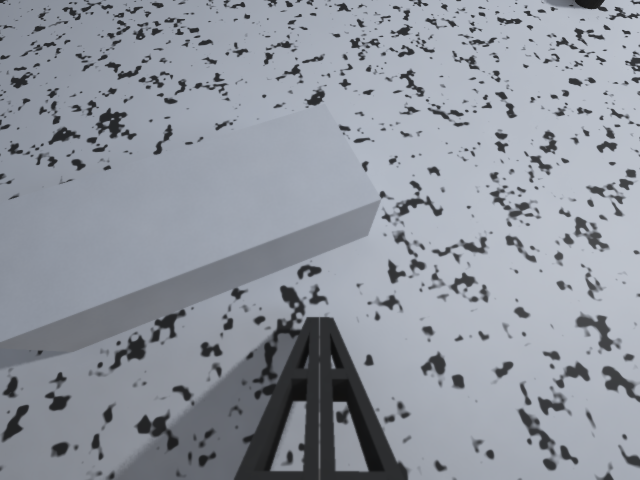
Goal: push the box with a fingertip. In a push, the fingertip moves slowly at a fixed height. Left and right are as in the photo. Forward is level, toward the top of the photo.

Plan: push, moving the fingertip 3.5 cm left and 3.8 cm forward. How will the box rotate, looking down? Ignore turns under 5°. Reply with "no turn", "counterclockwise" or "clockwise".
counterclockwise
